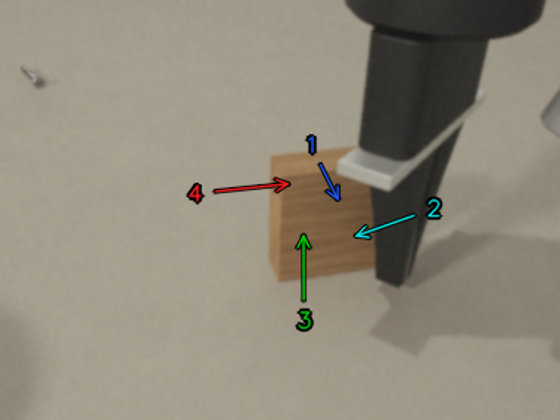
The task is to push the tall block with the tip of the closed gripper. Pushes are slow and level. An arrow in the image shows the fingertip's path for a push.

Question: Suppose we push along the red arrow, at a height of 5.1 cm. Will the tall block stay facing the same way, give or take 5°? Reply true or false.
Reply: true
